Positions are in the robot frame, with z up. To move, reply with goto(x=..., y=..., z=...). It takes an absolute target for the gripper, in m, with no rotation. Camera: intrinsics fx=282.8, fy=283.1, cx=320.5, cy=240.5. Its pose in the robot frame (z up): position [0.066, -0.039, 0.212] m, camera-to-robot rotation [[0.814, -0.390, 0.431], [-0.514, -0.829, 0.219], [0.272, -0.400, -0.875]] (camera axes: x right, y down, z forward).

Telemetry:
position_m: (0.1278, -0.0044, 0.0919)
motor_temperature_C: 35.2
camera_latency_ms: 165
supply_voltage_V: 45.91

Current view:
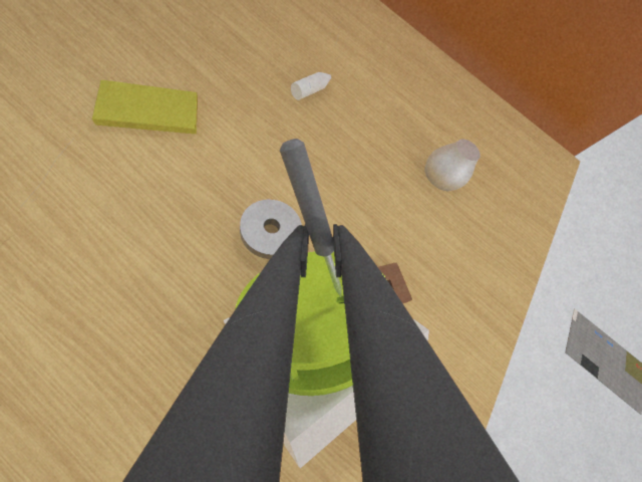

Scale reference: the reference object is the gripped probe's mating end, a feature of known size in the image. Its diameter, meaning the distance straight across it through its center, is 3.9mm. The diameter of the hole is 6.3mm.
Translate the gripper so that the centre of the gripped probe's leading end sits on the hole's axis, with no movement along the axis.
goto(x=0.1295, y=-0.0026, z=0.0904)
